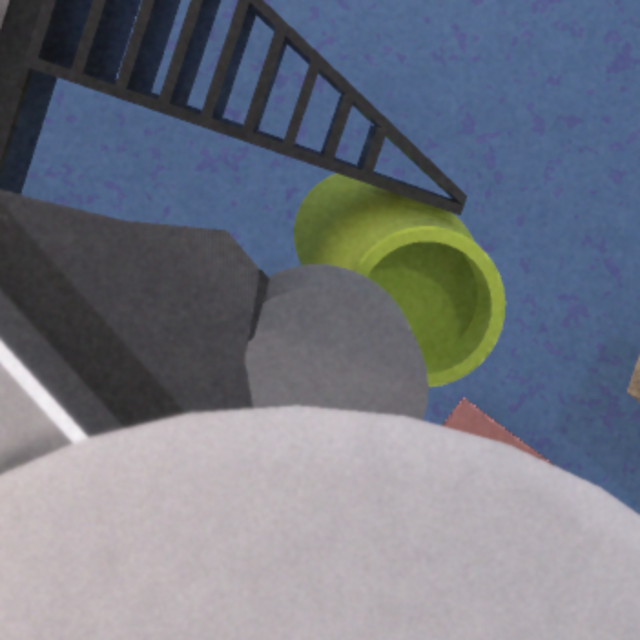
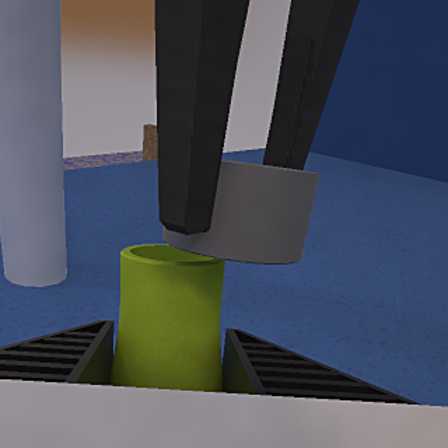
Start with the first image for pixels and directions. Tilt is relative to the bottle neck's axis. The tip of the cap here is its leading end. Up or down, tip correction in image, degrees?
Down 4°
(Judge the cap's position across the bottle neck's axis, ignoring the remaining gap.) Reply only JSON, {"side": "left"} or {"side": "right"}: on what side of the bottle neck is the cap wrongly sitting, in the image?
{"side": "left"}
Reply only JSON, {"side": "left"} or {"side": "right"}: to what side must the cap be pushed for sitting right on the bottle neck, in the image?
{"side": "right"}
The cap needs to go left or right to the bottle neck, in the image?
Right
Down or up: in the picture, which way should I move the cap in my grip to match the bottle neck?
up
